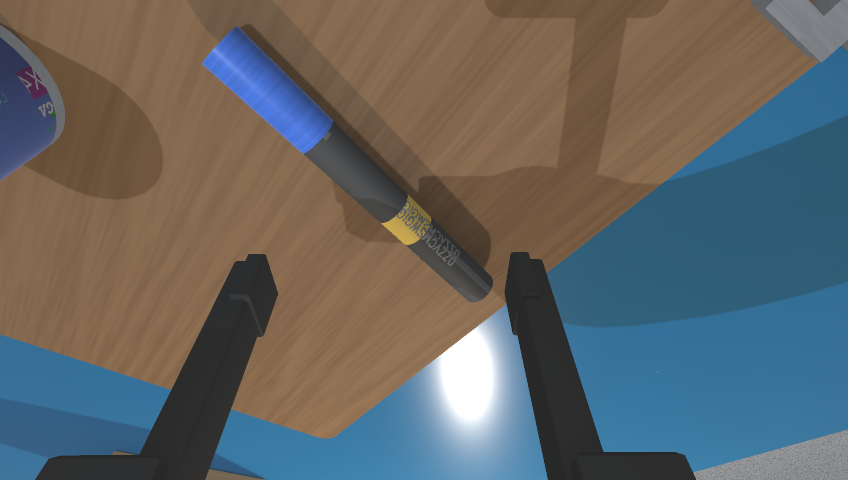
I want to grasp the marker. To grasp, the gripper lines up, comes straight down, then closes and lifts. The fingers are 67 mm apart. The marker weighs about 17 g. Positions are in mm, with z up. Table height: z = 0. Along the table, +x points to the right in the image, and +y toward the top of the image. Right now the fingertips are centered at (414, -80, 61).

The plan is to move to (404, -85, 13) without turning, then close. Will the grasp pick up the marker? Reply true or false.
false

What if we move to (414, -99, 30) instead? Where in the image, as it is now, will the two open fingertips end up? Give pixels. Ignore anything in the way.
(307, 252) and (487, 251)

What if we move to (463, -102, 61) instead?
(440, 324) and (649, 323)

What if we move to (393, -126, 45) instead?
(254, 331) and (429, 330)

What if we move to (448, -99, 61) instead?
(392, 317) and (606, 316)

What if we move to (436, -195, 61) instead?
(378, 456) and (525, 455)

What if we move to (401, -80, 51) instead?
(238, 251) and (458, 250)
